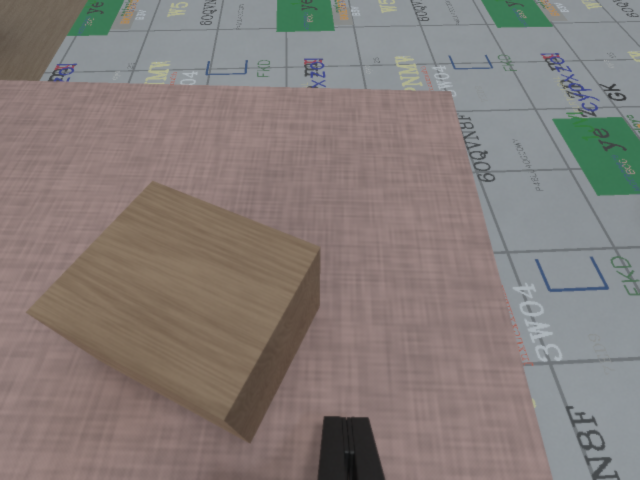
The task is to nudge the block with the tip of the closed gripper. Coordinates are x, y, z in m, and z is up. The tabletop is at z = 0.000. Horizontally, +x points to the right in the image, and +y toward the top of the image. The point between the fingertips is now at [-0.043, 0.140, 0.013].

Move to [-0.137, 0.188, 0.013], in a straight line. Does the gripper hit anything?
Yes.
